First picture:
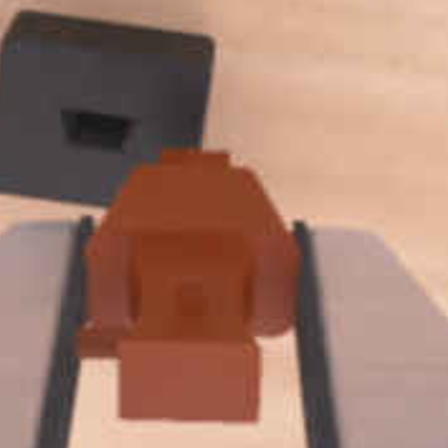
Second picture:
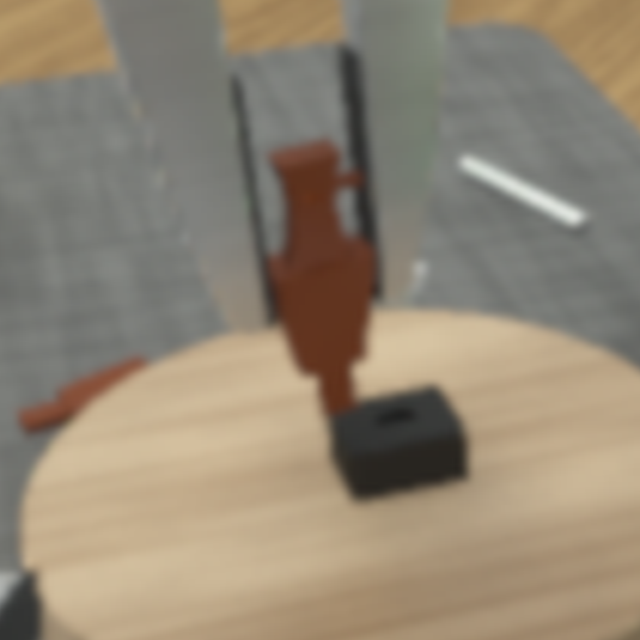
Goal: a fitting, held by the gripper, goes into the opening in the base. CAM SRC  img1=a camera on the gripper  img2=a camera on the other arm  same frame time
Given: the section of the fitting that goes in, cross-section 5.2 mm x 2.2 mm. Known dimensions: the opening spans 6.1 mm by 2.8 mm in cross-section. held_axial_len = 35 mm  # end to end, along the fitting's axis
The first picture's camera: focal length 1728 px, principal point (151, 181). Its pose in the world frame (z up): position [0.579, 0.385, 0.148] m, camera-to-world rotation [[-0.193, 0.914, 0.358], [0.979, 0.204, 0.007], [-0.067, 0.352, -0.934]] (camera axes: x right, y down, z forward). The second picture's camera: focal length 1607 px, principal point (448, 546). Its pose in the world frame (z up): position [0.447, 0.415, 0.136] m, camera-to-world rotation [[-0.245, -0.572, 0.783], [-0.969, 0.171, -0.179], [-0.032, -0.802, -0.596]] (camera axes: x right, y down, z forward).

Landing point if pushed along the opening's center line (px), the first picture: (195, 151)
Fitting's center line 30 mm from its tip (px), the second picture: (309, 193)
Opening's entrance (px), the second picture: (395, 415)
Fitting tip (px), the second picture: (336, 408)
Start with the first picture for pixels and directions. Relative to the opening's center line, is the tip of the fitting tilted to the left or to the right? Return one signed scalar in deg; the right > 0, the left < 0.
-2
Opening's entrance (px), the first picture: (96, 131)
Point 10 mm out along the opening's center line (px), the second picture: (391, 349)
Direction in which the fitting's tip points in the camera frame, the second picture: [0.07, 0.79, 0.60]
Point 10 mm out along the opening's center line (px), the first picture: (83, 177)
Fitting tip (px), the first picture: (194, 163)
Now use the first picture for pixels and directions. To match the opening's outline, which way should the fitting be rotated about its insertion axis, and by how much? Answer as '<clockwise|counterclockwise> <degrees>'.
clockwise 7
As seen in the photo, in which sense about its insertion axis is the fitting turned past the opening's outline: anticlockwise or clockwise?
anticlockwise
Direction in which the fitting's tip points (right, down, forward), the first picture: [0.03, -0.36, 0.93]
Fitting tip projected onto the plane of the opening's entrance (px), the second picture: (338, 425)
